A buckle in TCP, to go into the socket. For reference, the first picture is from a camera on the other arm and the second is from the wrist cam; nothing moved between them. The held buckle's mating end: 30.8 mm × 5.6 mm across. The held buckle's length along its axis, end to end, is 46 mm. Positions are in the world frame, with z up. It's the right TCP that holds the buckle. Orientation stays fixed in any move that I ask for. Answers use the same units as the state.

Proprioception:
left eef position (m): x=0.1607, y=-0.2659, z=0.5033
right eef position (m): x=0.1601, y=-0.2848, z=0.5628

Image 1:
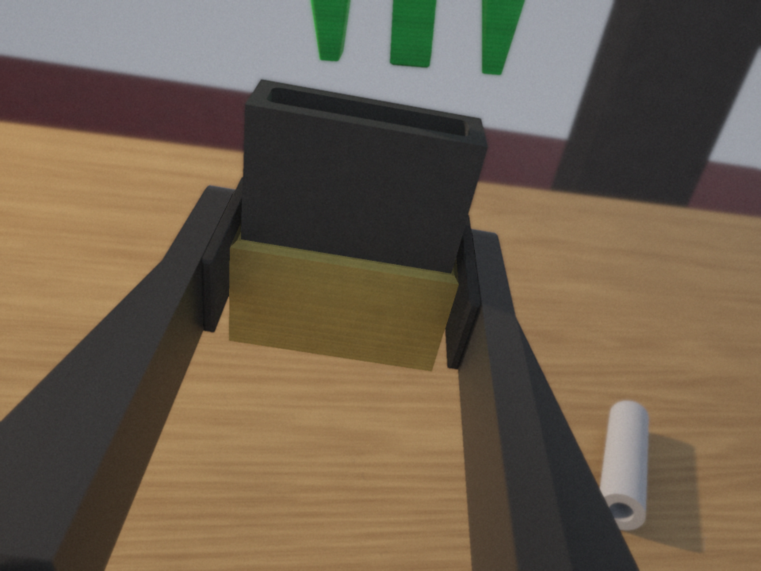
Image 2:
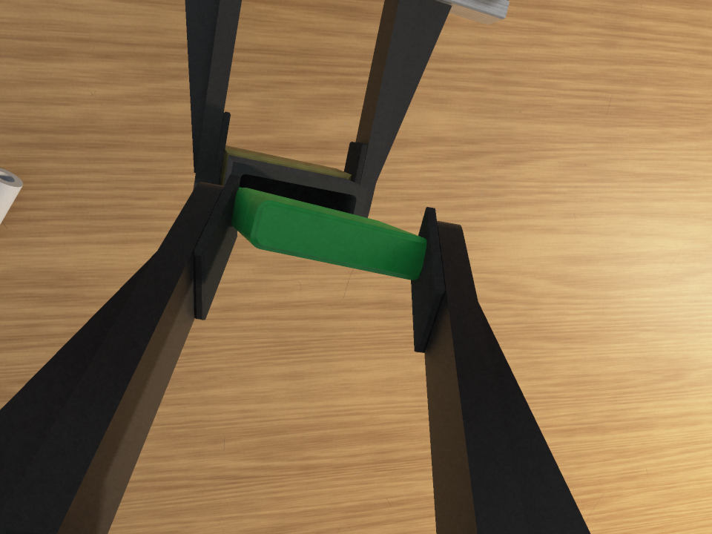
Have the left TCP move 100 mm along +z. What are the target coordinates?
x=0.1607, y=-0.2659, z=0.6033
